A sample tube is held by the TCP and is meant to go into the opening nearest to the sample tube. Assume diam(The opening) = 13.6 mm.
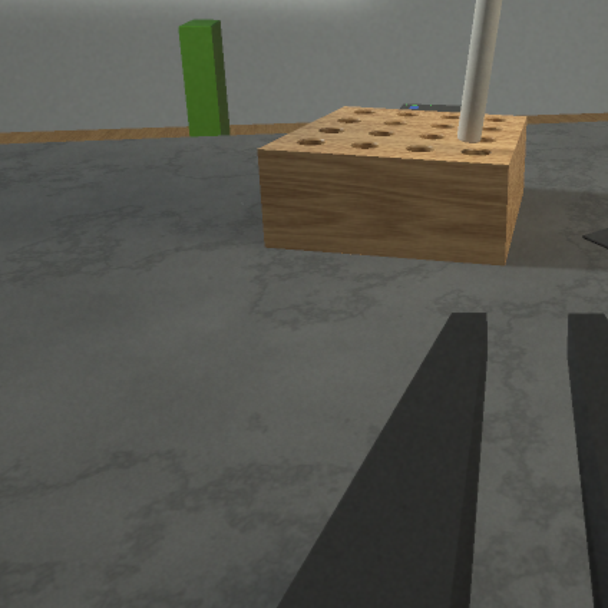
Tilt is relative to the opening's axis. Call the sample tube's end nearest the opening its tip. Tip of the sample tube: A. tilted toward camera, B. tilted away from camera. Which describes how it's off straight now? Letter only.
B
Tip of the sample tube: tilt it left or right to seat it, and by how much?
Right by 6.9°
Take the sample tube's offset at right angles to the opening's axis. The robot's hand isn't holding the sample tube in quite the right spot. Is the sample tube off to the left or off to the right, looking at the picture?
It's off to the left.
